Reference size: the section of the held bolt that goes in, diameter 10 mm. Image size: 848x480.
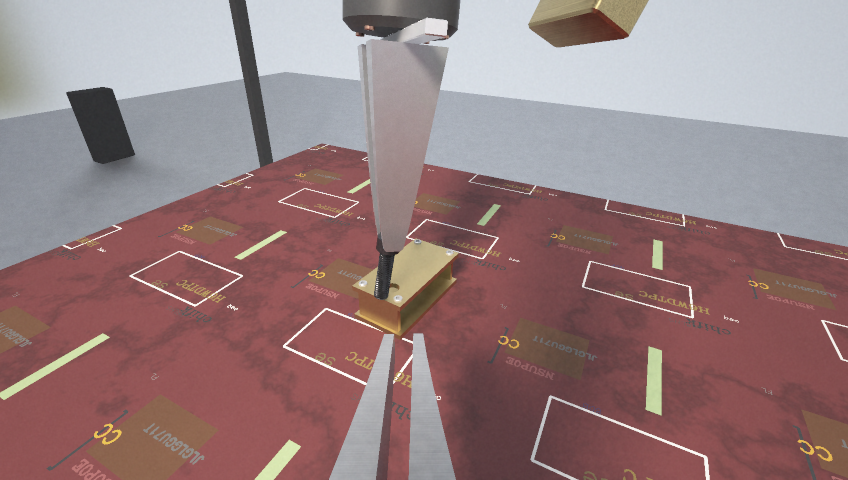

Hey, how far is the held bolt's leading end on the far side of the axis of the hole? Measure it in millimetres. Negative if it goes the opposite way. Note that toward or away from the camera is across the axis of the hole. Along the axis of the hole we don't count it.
-11.6
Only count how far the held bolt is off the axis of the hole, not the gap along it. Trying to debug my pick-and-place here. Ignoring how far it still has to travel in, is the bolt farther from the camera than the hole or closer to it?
Closer
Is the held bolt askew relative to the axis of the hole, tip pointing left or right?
Left
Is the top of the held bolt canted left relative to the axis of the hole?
No
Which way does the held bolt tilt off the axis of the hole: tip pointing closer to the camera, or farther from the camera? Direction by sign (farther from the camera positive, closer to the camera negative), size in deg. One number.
-1.9
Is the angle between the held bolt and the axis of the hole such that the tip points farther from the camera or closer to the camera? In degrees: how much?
Closer, 1.9°
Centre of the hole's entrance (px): (392, 287)
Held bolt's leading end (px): (380, 295)
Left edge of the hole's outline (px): (384, 288)
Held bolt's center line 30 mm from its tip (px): (386, 258)
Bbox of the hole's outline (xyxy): [384, 283, 399, 292]
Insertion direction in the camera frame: [-0.02, 0.86, 0.50]
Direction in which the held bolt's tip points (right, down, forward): [-0.17, 0.87, 0.45]
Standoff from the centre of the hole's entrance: 2.3 mm
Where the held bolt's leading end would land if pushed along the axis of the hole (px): (381, 298)
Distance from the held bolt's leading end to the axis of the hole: 14.0 mm
